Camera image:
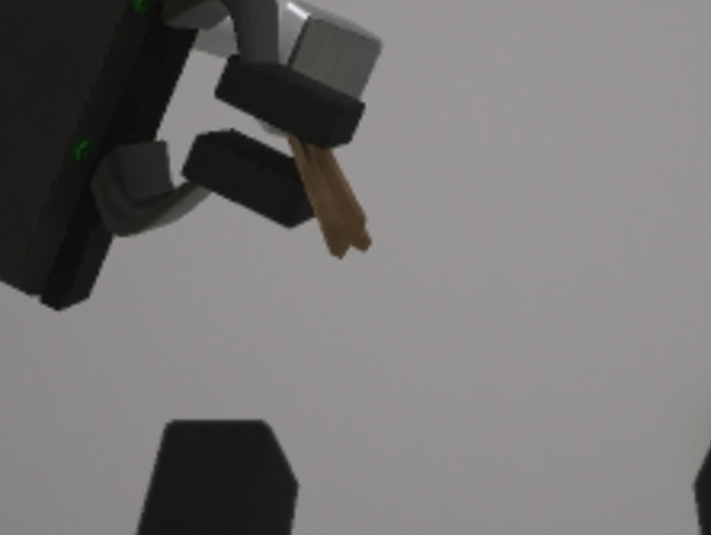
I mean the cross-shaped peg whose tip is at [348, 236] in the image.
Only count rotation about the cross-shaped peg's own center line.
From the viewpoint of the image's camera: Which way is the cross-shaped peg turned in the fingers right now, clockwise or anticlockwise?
clockwise
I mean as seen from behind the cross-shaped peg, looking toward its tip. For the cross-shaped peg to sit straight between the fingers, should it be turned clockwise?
yes
